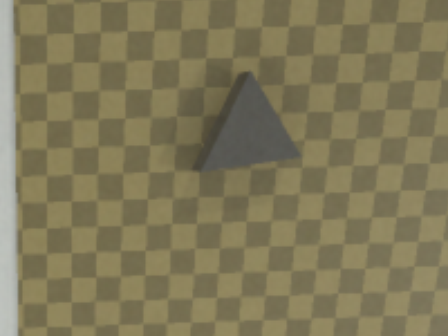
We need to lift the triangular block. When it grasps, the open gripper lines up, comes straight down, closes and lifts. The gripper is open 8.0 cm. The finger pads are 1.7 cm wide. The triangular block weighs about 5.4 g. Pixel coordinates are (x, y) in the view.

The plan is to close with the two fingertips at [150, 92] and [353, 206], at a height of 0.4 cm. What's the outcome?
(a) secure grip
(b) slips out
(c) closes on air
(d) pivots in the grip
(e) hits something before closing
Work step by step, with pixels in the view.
Way in: clear.
The fingers overlap it by 0.8 cm from their tips.
Width at the pads: 2.7 cm
Once gripped, the pads press on it head-on.
Weight: about 5.4 g
Center of mass: [245, 133], 0.3 cm horizontally from the middle of where it's gripped
The pads can hold that.
Answer: a
